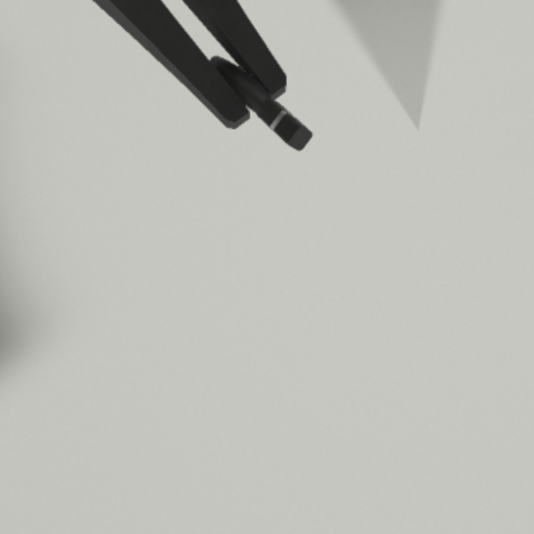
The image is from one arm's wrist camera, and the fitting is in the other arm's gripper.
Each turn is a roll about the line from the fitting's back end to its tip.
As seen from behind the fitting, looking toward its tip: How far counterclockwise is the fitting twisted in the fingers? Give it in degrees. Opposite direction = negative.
-23

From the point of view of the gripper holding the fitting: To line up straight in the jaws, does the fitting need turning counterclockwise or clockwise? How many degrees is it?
Counterclockwise, 23 degrees

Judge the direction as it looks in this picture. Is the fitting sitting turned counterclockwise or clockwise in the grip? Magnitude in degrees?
Counterclockwise, 23 degrees
